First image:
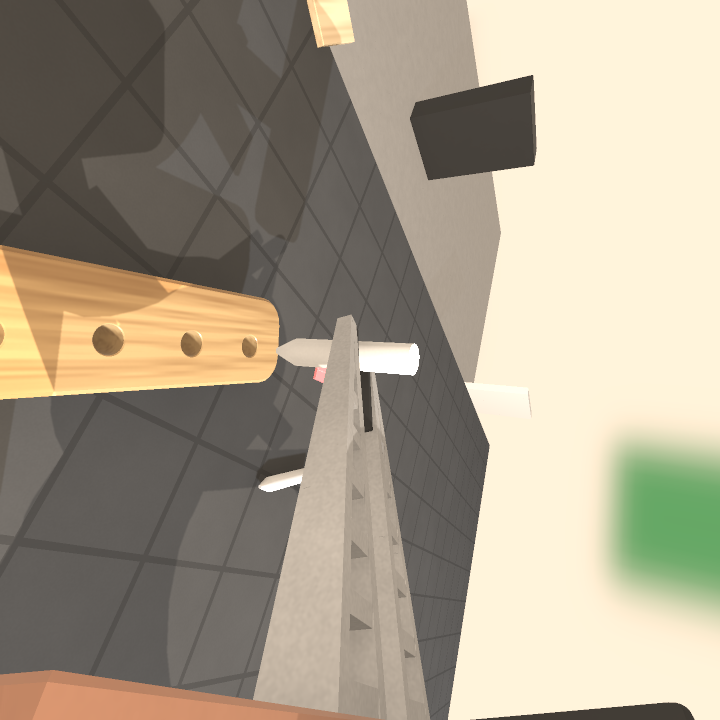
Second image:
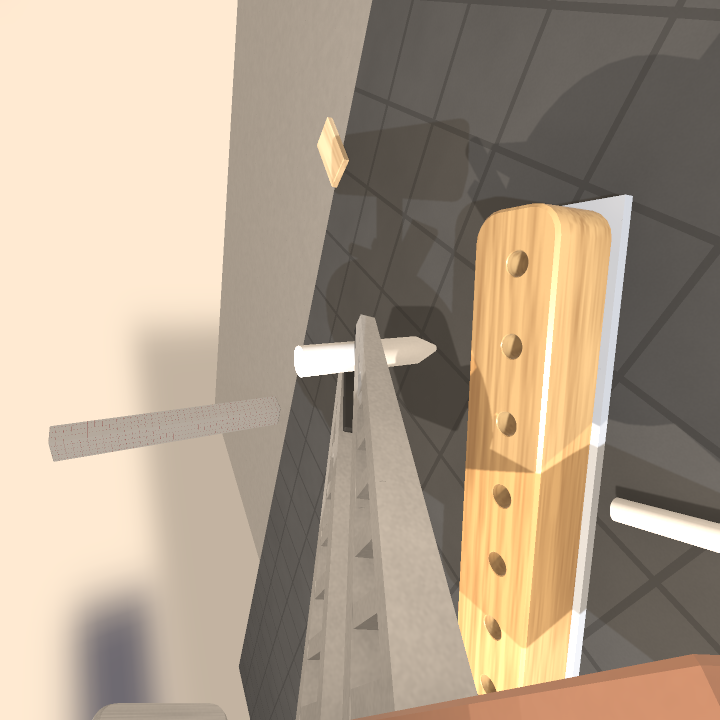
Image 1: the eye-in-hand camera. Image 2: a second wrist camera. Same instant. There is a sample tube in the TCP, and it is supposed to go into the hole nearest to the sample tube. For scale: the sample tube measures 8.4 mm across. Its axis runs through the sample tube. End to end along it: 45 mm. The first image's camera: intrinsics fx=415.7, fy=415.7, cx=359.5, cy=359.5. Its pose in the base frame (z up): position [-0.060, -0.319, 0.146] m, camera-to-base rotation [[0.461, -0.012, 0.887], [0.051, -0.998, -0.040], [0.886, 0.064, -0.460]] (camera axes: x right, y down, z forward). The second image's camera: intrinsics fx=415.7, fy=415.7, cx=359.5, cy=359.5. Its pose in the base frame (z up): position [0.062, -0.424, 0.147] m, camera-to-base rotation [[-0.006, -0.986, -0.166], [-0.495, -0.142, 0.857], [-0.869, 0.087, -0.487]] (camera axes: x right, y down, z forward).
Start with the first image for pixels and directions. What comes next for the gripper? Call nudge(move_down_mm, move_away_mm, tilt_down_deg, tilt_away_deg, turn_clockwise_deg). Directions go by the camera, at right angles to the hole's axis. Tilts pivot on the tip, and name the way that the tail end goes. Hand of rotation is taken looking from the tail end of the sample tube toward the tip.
nudge(-0.5, -2.2, 0, 0, 0)
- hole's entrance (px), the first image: [192, 343]
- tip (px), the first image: [277, 350]
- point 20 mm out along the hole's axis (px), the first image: [235, 346]
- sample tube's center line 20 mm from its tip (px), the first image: [332, 354]
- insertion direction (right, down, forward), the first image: [-0.89, -0.06, 0.46]
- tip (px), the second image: [434, 348]
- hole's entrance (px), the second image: [511, 346]
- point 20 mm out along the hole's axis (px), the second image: [470, 350]
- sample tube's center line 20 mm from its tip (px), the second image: [380, 353]
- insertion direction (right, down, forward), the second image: [0.87, -0.09, 0.49]
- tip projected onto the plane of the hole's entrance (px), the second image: [512, 340]
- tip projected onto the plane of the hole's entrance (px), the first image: [197, 345]

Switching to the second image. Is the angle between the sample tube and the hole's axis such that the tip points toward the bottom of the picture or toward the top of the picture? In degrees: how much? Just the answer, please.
0°
